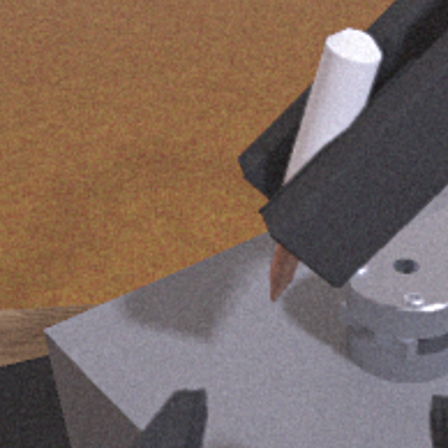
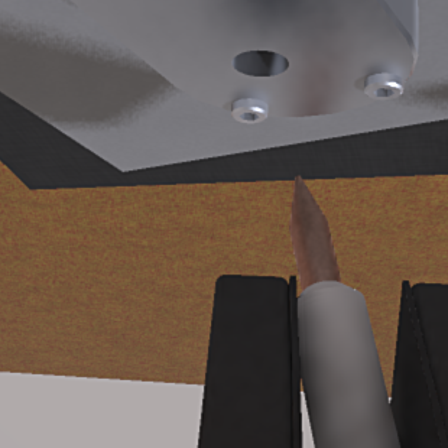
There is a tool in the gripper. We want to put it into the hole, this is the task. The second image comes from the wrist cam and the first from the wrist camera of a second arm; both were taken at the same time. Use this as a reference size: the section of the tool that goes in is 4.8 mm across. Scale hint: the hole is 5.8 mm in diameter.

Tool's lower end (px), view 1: (272, 301)
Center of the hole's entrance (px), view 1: (405, 266)
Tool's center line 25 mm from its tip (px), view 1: (304, 201)
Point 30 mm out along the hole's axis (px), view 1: (412, 133)
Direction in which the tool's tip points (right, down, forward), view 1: [-0.27, 0.82, 0.51]
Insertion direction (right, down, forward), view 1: [0.00, 0.91, 0.41]
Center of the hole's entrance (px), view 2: (260, 63)
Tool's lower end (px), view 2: (297, 177)
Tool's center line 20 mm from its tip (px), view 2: (328, 318)
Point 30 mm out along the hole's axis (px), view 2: (248, 355)
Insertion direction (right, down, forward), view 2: [0.05, -0.94, 0.33]
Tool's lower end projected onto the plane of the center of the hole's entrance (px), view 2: (298, 175)
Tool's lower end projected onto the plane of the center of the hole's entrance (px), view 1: (272, 302)

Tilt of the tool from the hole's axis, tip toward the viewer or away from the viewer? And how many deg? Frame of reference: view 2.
13° away

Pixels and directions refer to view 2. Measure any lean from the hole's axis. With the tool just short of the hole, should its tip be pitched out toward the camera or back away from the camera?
Out toward the camera

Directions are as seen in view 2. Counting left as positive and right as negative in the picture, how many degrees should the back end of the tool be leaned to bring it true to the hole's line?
11°

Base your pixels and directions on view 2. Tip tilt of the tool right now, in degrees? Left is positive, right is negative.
+11°

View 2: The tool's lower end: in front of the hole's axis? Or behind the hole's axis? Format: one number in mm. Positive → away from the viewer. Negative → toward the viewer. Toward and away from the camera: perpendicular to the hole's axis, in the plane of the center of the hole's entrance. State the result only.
29.7

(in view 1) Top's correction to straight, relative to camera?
7° away from the camera.

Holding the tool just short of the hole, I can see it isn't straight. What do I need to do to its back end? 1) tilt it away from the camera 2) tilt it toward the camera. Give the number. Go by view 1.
1
